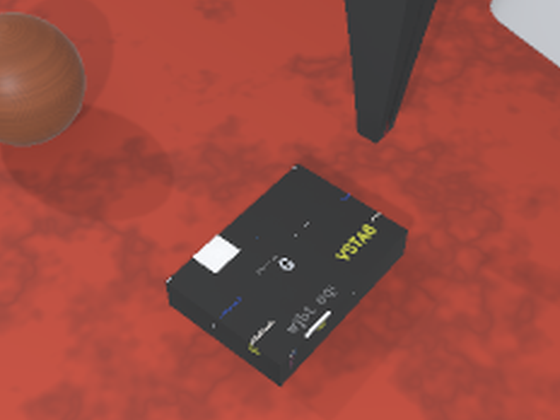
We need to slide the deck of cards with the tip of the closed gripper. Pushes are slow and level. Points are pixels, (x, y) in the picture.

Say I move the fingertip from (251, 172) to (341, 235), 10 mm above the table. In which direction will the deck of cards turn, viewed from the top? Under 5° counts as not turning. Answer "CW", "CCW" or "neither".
CW
